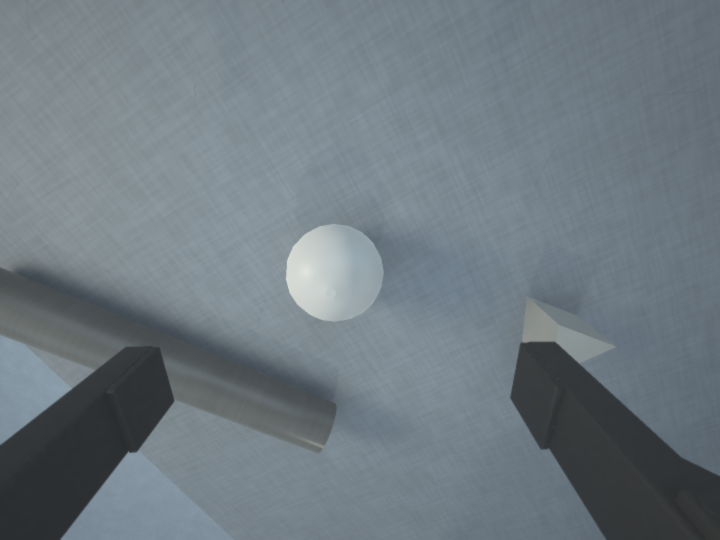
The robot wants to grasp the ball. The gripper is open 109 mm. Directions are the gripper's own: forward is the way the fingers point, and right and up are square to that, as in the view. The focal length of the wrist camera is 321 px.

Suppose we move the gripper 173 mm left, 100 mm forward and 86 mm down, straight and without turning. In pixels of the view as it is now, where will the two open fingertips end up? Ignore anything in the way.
[33, 383] and [186, 381]

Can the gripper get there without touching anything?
No.

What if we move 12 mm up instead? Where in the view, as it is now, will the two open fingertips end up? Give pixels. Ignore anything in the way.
[158, 343] and [520, 338]

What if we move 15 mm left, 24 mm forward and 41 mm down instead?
[187, 417] and [440, 415]
